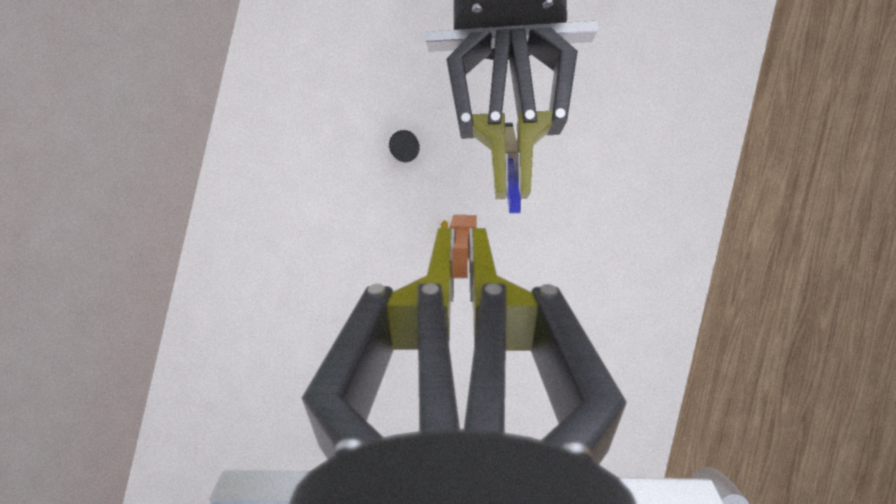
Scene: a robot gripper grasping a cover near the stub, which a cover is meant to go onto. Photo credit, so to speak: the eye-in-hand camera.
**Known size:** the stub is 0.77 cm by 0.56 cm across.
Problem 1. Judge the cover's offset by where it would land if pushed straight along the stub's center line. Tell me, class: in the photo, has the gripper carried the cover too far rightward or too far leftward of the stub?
It has carried it too far leftward.

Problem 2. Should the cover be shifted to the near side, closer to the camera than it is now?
No

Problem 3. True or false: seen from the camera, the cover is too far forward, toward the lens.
True

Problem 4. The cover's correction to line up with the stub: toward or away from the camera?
Away

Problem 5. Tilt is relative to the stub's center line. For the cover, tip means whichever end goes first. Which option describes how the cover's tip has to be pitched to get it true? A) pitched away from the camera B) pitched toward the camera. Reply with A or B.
B
